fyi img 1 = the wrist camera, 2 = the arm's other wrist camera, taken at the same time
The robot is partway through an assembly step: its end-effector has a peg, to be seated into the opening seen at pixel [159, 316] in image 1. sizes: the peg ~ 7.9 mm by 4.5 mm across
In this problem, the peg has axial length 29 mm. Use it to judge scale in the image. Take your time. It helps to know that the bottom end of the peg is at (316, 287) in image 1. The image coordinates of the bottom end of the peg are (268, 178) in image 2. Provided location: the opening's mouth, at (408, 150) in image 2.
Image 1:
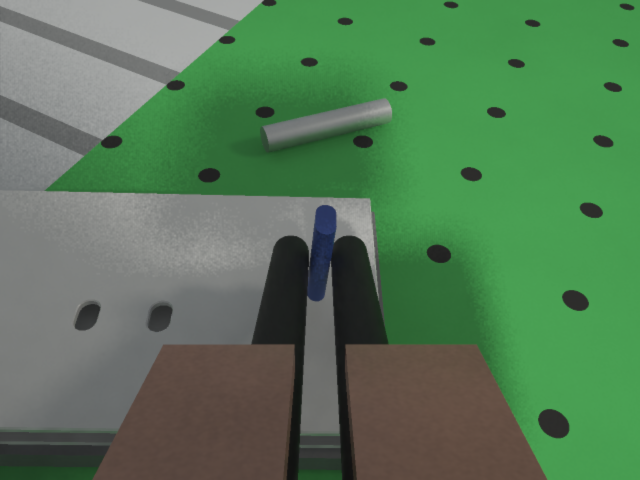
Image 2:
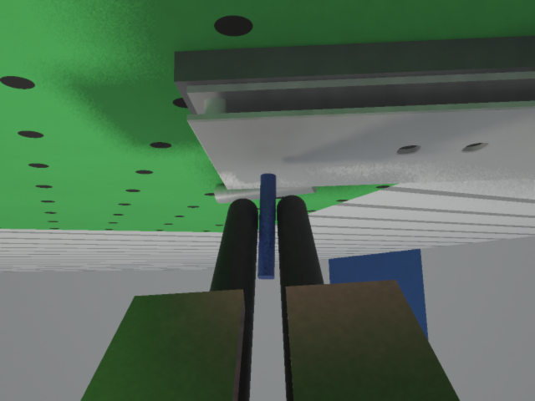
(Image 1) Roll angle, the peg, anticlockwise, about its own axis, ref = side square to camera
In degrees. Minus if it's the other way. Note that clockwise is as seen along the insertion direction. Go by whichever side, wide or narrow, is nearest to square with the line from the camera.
7
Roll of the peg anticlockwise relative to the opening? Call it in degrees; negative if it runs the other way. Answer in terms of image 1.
0
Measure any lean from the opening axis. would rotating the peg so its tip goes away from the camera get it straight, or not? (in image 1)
no
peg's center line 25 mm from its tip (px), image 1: (324, 229)
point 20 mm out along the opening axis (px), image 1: (143, 265)
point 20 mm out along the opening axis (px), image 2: (414, 222)
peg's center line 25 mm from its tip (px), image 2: (266, 263)
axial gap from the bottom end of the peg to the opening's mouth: 5 mm
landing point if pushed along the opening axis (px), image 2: (267, 161)
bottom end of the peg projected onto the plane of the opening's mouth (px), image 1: (315, 299)
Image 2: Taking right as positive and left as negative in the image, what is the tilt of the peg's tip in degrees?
2°
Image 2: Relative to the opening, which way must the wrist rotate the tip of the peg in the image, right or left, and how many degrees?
Left, 2 degrees
